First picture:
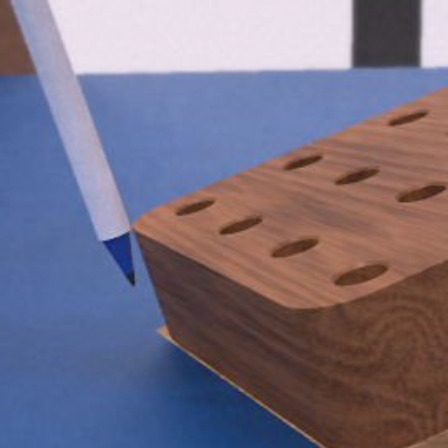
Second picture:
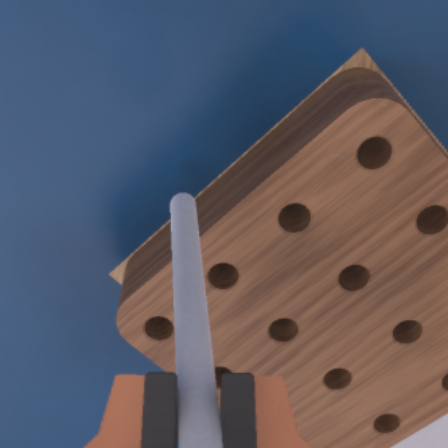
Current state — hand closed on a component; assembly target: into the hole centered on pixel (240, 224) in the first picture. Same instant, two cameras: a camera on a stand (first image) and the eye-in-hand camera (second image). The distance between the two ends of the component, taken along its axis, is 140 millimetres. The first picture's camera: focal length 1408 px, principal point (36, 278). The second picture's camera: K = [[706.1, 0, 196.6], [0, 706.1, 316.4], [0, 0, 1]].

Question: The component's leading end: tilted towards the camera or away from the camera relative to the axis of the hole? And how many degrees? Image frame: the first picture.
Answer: 4 degrees towards

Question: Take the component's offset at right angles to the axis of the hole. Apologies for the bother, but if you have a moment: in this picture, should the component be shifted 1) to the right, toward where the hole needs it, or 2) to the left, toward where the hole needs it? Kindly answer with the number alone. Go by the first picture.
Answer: 1

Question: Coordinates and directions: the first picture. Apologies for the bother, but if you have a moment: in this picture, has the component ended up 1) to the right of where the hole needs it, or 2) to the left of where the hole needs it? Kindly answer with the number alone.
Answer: 2

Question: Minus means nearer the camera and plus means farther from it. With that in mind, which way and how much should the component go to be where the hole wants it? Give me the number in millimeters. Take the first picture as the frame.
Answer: +24 mm
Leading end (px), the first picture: (133, 285)
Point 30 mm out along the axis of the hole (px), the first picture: (198, 96)
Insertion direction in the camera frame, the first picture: [0.34, 0.91, 0.26]
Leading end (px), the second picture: (181, 189)
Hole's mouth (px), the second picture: (294, 219)
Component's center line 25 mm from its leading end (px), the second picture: (184, 225)
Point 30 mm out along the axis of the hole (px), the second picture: (306, 271)
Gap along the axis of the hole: 2 mm
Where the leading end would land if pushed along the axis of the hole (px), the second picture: (181, 186)
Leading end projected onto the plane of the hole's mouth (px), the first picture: (136, 293)
